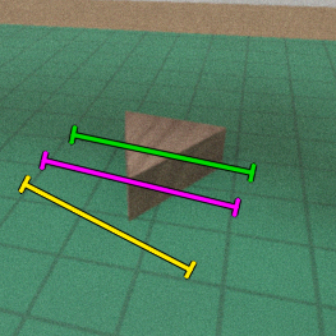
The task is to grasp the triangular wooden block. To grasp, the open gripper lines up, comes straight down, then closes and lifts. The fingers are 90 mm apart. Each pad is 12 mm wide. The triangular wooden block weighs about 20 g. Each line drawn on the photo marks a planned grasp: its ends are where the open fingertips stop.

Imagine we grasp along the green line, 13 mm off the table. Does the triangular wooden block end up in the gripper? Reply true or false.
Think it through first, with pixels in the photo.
Open fingertips: (73, 134) and (252, 172)
Way in: clear.
The fingers overlap it by 9 mm from their tips.
Width at the pads: 39 mm
Once gripped, the pads press on it about 25° from head-on.
Weight: about 20 g
Center of mass: (159, 156), 0 mm horizontally from the middle of where it's gripped
The pads can hold that.
Answer: true
